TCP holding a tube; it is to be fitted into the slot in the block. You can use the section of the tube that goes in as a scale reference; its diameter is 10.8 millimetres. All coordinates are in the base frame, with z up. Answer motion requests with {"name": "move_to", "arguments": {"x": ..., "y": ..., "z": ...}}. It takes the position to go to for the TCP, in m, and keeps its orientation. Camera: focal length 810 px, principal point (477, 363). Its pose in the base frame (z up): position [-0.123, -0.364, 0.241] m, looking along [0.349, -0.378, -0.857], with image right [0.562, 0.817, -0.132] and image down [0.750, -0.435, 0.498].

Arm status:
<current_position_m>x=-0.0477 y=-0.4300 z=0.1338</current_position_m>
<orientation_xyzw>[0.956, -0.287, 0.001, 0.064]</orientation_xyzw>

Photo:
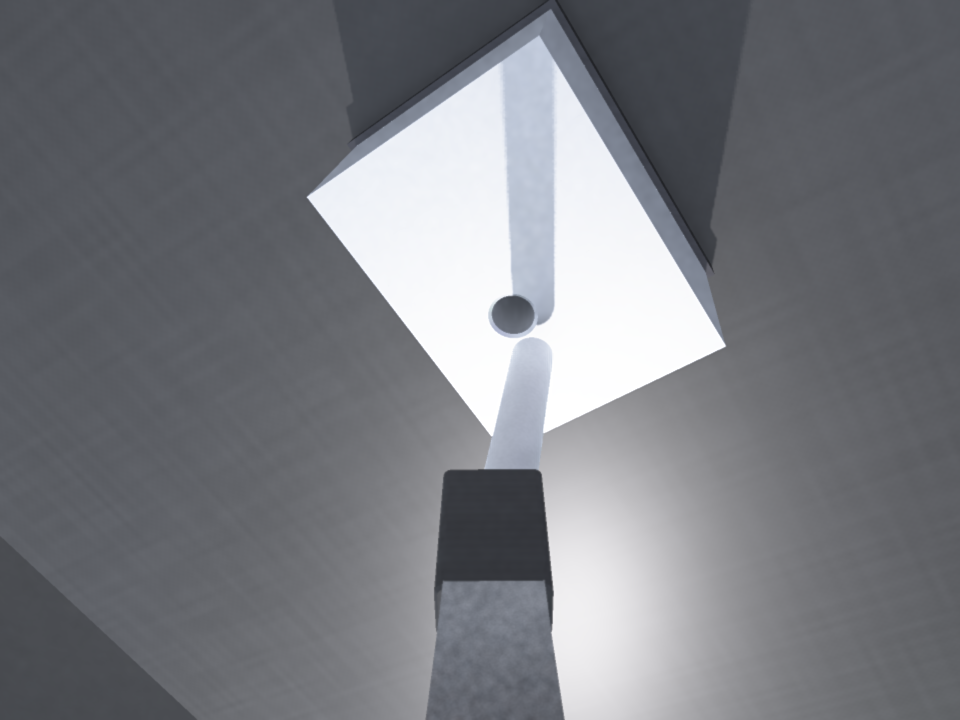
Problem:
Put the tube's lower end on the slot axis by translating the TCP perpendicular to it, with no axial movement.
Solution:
{"name": "move_to", "arguments": {"x": -0.0571, "y": -0.4307, "z": 0.1338}}
